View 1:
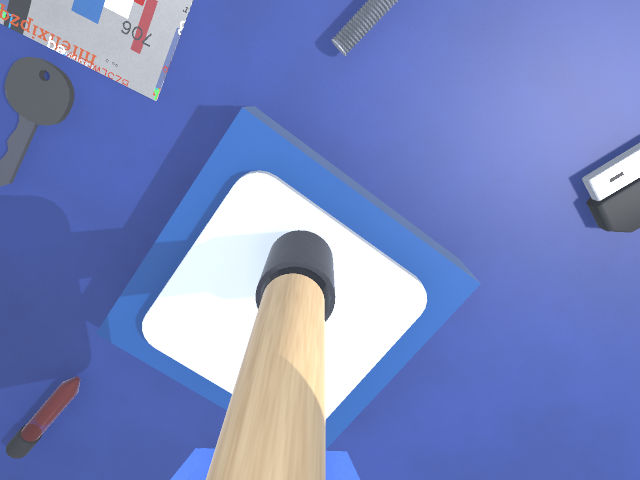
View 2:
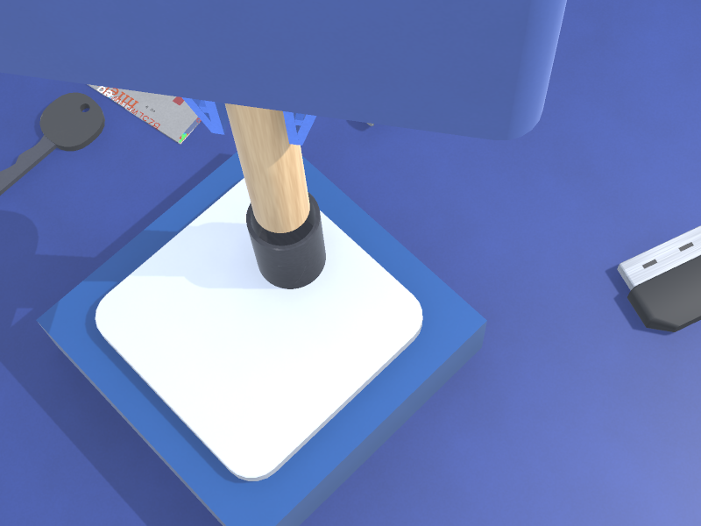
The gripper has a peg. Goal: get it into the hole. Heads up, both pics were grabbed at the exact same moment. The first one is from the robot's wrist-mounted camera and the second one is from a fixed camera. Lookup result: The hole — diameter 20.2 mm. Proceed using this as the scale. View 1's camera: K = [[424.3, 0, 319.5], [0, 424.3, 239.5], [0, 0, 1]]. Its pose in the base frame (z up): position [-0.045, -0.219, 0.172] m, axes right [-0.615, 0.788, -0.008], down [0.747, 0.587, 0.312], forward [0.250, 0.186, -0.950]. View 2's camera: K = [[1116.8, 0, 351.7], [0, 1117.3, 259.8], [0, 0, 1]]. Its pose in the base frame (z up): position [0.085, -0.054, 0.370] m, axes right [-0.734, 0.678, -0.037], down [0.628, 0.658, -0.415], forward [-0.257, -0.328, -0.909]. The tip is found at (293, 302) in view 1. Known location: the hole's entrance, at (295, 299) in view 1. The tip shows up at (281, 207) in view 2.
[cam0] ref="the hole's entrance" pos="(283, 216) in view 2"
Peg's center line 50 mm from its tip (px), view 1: (273, 438)
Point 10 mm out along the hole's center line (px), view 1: (292, 315)
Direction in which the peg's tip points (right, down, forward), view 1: [0.01, -0.32, 0.95]
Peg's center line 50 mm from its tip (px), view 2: (263, 122)
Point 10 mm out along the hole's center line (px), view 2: (279, 201)
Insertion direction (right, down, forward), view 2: [0.04, 0.42, 0.91]
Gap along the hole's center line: 4.0 mm
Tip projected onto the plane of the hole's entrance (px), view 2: (282, 213)
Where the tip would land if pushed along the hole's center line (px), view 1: (294, 296)
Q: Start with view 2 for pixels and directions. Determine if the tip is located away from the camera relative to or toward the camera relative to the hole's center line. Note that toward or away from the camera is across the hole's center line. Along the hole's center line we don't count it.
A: Away
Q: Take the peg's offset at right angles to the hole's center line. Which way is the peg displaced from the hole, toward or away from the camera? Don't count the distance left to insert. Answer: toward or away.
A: away
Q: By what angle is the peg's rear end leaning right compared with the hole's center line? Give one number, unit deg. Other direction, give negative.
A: 0
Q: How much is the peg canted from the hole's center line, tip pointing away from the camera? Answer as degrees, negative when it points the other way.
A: 0
